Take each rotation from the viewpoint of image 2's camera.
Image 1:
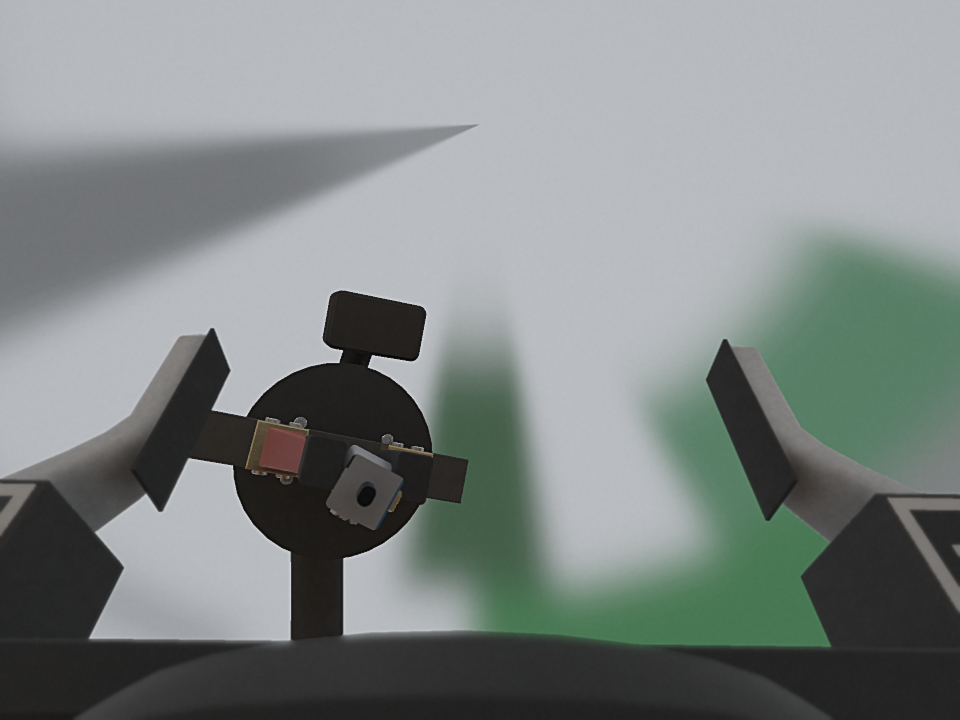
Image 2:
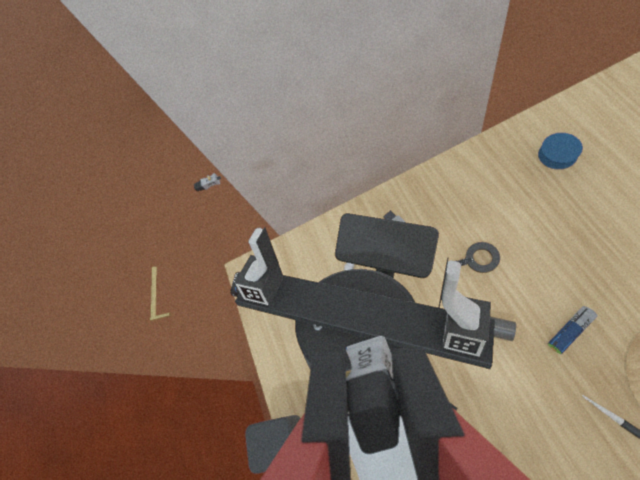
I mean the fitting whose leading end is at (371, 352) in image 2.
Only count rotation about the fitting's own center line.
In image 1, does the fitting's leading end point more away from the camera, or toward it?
Toward
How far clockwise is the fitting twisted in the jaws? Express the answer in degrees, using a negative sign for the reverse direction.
-17
